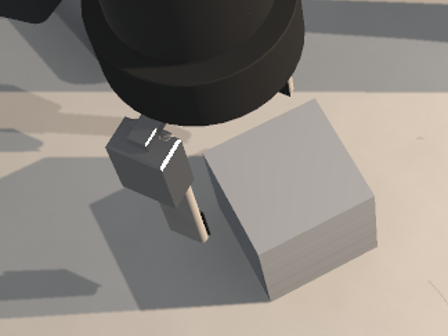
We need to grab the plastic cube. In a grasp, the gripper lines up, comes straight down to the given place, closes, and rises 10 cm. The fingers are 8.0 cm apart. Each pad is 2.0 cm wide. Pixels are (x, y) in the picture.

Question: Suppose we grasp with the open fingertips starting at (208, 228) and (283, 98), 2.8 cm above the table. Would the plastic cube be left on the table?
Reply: Yes.
